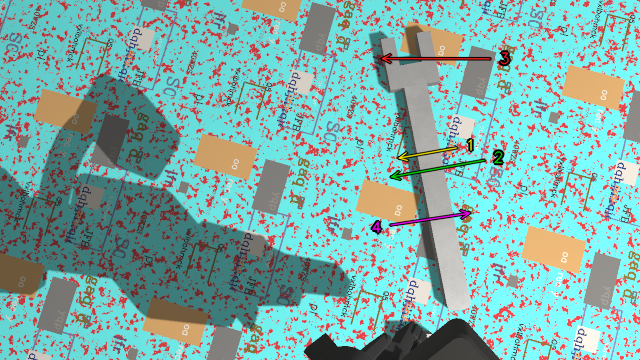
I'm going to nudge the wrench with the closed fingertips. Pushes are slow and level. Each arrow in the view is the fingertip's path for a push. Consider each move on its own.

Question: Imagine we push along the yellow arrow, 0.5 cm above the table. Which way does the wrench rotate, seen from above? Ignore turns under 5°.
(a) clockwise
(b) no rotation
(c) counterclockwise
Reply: c

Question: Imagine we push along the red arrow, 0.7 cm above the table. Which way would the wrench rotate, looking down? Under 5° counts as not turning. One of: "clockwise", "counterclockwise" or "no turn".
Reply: counterclockwise

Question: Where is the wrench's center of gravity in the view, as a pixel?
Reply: [428, 157]

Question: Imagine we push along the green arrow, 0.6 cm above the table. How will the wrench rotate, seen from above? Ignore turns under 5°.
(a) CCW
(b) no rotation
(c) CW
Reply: c
